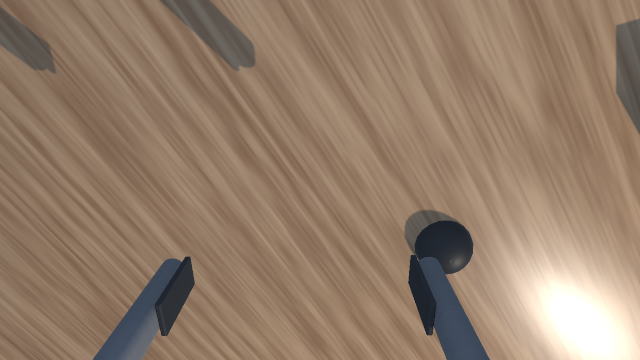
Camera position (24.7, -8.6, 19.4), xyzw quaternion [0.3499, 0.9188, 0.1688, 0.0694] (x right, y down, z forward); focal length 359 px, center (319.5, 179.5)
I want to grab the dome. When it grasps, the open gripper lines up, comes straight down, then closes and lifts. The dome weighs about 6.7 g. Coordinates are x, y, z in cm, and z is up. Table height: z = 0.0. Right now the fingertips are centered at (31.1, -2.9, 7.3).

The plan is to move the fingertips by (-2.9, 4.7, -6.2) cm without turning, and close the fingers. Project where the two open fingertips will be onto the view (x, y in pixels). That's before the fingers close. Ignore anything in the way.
(324, 229) and (475, 228)

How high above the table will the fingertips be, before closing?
1.1 cm

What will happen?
A finger catches its edge, and pushes it aside.
